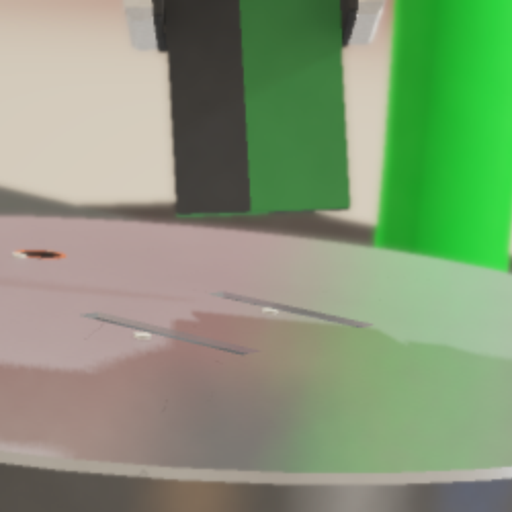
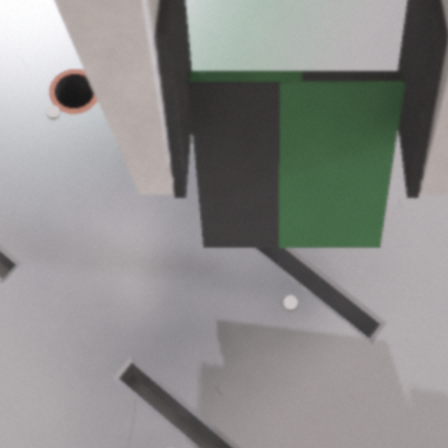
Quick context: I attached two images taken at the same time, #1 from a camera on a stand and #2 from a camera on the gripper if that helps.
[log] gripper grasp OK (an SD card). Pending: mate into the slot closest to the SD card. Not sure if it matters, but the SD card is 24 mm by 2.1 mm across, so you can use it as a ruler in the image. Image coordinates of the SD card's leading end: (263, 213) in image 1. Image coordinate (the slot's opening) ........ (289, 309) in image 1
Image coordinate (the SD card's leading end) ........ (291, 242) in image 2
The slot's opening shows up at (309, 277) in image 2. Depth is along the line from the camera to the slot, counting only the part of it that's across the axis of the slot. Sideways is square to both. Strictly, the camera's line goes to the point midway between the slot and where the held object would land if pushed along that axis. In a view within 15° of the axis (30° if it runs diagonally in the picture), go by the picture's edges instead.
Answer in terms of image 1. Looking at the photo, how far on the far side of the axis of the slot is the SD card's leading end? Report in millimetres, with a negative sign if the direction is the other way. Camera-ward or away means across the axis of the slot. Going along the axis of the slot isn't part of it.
+1
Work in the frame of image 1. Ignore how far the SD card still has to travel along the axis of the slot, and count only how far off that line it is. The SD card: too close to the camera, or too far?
Too far
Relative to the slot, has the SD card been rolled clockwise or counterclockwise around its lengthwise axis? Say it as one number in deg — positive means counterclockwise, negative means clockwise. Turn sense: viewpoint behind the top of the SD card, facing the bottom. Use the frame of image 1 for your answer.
+37
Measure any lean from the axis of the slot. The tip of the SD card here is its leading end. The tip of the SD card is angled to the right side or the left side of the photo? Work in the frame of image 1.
It is angled to the right side.
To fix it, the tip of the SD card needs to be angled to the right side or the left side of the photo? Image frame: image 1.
It needs to be angled to the left side.
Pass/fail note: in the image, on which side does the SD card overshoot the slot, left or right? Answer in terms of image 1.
Left
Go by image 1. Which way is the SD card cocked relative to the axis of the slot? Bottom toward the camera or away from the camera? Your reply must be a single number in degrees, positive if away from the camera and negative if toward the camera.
-19
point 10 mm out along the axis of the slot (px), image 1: (295, 237)
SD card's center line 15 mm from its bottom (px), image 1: (257, 104)
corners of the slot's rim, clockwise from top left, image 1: (212, 294), (224, 292), (369, 324), (359, 326)
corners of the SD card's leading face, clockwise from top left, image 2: (203, 236), (379, 236), (380, 249), (203, 249)
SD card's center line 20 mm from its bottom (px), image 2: (294, 146)
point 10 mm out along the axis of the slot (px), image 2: (321, 260)
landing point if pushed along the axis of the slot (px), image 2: (279, 266)
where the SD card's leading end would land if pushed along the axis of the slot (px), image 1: (256, 304)
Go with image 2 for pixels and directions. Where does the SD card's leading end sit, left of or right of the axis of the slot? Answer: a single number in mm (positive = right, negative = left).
-5
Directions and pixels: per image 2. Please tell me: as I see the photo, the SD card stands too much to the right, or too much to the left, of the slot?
Too much to the left
